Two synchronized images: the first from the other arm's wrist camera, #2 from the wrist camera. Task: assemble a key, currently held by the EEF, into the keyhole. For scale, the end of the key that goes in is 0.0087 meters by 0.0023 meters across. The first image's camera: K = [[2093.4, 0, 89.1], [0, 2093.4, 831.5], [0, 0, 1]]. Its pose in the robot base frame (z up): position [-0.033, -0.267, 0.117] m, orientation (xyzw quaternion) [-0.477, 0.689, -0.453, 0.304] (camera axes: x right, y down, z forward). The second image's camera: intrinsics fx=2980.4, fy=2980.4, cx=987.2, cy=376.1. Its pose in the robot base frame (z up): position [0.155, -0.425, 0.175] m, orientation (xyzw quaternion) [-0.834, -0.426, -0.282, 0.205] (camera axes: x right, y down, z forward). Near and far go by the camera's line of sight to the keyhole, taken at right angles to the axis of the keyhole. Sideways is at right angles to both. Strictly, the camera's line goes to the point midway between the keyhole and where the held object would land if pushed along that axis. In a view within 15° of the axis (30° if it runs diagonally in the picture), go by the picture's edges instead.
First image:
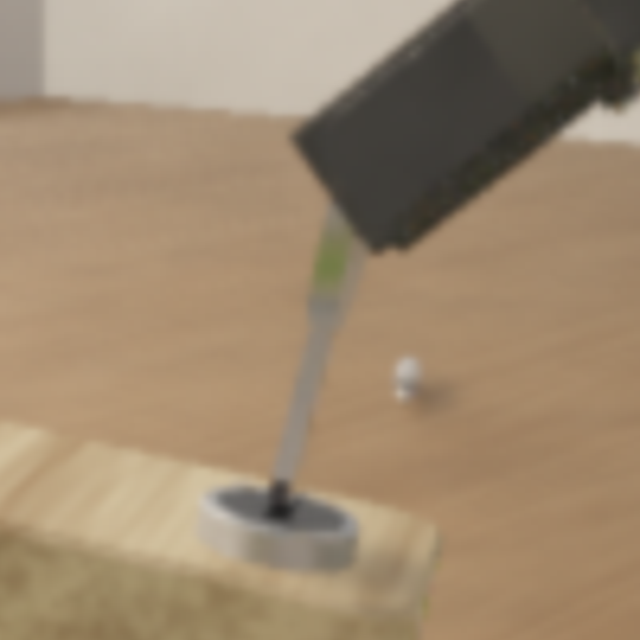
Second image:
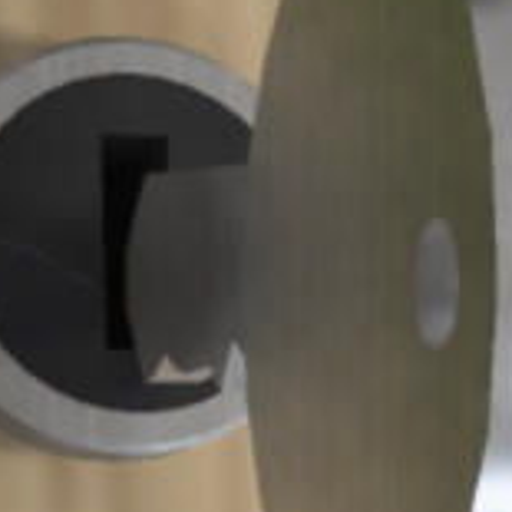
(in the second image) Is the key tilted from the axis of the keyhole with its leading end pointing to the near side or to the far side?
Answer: far side
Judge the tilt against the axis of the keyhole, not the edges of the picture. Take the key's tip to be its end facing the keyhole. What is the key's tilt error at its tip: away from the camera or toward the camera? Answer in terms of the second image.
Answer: The tip is off by 5° away from the camera.
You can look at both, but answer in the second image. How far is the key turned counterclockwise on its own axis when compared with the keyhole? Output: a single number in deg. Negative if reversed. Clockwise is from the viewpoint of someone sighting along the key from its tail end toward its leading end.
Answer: 0
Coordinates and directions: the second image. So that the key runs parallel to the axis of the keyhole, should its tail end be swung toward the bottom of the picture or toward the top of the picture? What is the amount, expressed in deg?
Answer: up, 6°
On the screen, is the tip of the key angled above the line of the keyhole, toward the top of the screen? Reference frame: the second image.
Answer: Yes
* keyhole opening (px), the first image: (281, 509)
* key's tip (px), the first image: (279, 501)
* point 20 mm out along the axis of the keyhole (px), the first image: (318, 331)
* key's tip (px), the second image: (154, 279)
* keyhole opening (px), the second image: (137, 242)
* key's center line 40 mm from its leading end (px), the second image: (480, 284)
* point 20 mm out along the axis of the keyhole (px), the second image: (290, 166)
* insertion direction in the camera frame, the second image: [-0.52, 0.10, 0.84]
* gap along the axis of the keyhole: 0 mm
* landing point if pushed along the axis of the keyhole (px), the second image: (152, 280)
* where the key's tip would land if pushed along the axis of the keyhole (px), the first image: (278, 504)
